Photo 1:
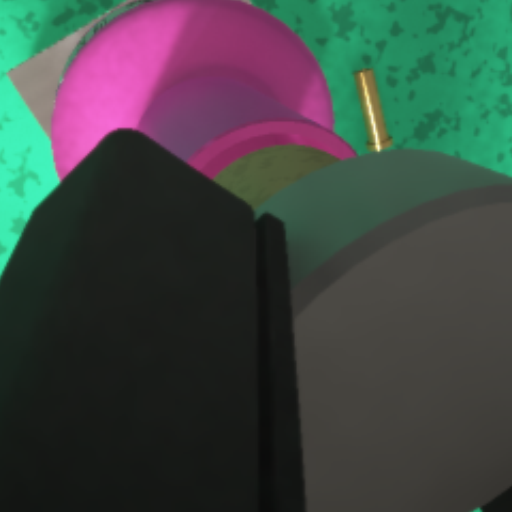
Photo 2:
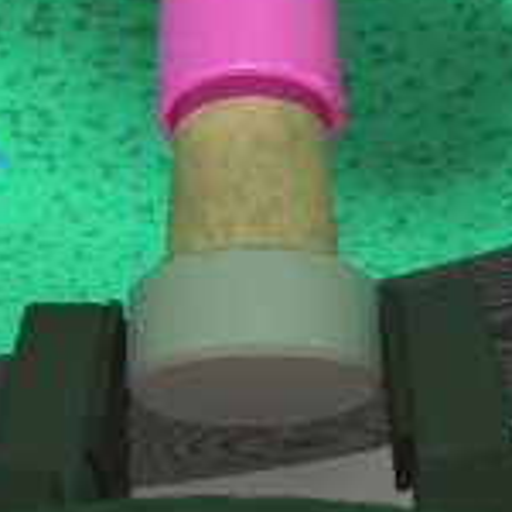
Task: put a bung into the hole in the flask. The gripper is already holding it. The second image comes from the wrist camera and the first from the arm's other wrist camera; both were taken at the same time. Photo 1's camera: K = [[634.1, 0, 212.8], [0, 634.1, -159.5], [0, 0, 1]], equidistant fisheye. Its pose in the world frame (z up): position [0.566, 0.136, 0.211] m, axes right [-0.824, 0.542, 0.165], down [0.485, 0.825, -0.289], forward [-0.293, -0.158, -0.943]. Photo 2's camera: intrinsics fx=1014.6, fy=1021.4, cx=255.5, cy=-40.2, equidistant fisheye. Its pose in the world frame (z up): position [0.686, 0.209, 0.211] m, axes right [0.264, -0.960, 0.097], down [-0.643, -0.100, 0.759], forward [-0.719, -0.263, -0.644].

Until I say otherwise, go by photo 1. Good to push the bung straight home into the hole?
Yes. It's lined up and straight, so guide it straight in.
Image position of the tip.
[281, 230]
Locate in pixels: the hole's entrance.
[272, 223]
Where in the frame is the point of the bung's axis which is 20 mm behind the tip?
[346, 299]
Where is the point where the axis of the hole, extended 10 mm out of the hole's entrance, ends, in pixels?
[298, 252]
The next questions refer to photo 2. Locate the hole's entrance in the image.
[249, 121]
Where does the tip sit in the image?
[249, 139]
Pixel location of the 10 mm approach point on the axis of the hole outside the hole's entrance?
[250, 179]
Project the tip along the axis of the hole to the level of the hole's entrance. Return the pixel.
[249, 121]
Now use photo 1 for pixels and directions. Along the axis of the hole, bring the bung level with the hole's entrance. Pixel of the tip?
[273, 222]
